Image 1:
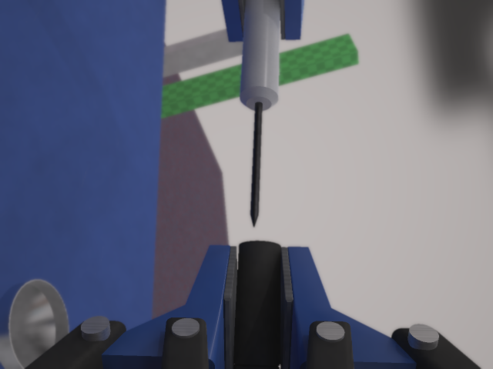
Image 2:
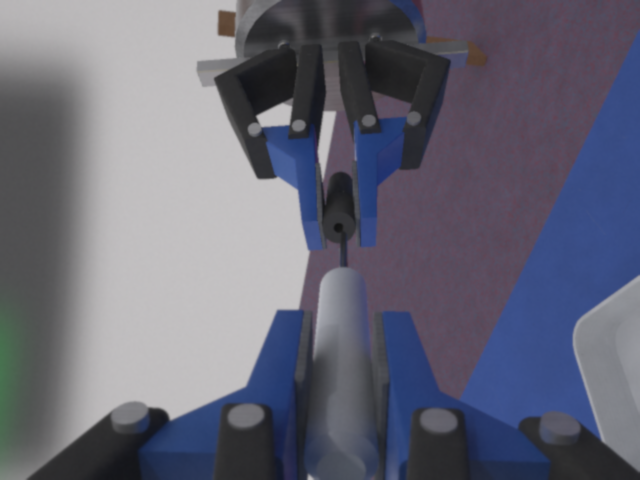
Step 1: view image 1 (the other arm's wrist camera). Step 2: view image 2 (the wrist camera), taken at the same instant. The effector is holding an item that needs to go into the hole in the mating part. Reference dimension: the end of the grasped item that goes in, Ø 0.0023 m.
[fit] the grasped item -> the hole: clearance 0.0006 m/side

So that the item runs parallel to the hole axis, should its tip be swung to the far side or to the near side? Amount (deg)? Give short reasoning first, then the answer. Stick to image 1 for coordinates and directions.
Tip at (253,227)
50 mm back along its center line: (260,68)
If it were straight, that would be at (259,63)
The difference has a component of 5.3 px to the far side
At about 2.13 px/mm, that's 5.3 / 2.13 = 2.5 mm
Its rear end leans asin(2.5 / 50) = 3° that way, so its tip points to the near side
Final answer: 3° to the far side
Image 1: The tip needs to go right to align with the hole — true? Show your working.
Tip at (253,227), hole at (259,246)
Gap along the axis ≈ 4.6 mm
Pushed straight in, it lands at (253,245)
Its miss has a component of 6.6 px left
Scale that way ≈ 4.08 px/mm
Offset = 6.6 / 4.08 = 1.6 mm
Final answer: yes
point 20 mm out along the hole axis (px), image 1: (262,171)
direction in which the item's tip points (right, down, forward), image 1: [-0.04, 0.90, -0.42]
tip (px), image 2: (343,231)
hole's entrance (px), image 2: (338,227)
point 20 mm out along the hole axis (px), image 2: (338,249)
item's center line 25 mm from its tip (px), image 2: (343,264)
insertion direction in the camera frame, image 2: [0.04, -0.32, 0.95]
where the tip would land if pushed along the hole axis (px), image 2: (343,227)
